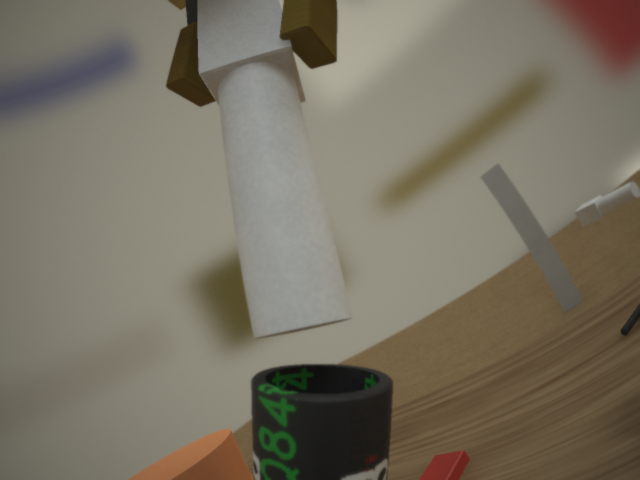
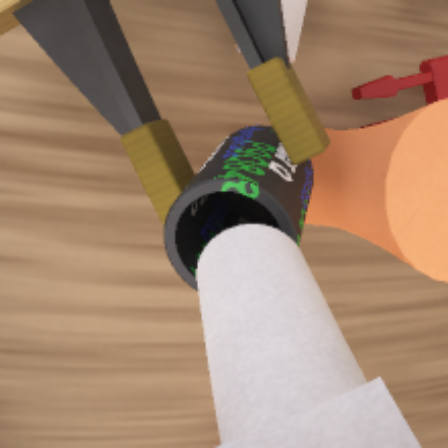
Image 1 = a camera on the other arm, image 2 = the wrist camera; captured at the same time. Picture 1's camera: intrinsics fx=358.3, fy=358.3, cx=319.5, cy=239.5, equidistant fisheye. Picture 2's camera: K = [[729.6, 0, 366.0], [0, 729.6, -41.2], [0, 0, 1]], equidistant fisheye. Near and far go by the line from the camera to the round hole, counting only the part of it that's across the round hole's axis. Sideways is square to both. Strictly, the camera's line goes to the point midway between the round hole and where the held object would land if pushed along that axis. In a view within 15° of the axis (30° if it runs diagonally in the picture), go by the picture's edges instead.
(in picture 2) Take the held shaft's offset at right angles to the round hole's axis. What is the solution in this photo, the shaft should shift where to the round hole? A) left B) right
A

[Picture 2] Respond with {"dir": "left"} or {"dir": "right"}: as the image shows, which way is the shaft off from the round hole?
{"dir": "right"}

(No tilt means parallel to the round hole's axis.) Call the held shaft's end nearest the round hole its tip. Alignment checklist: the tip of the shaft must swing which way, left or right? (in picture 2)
right

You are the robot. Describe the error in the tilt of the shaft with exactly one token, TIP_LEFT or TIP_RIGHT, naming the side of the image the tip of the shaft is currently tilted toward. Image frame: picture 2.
TIP_LEFT
